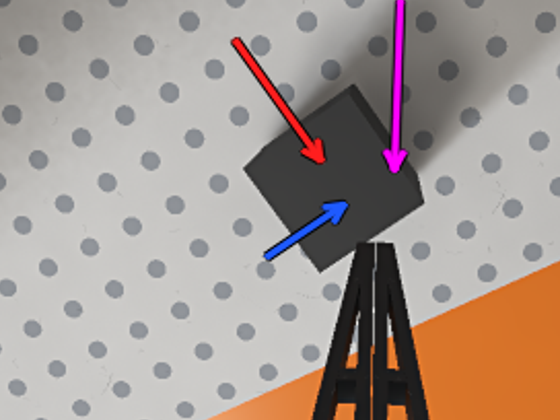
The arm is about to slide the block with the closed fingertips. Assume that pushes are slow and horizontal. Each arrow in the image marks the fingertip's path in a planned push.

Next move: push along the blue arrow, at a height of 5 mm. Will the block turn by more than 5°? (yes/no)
yes

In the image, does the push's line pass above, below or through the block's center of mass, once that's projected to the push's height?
Below it

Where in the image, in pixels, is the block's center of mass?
(338, 172)

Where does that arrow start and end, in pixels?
From (267, 256) to (343, 204)
